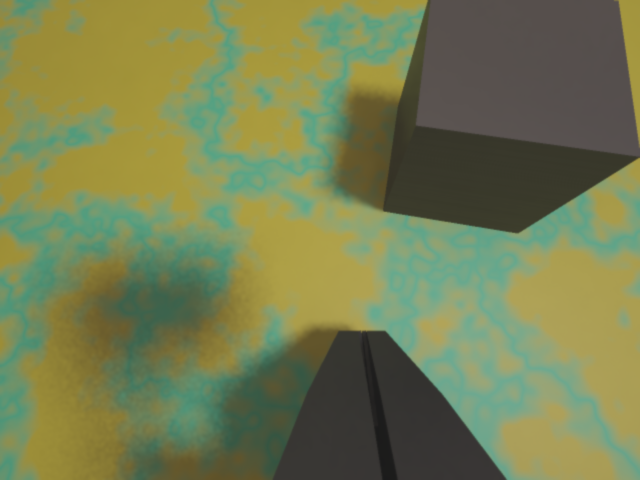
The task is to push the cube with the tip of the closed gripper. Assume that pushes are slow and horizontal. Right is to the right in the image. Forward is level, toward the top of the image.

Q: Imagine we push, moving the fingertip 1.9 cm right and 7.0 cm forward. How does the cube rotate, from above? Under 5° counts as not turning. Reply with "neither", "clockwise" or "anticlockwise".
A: clockwise

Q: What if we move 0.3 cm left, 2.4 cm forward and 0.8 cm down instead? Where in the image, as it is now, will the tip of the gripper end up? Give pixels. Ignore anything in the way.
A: (347, 278)

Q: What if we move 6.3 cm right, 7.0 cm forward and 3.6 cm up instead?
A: (592, 81)

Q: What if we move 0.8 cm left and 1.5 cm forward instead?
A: (335, 301)

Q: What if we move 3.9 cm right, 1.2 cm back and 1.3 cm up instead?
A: (514, 396)
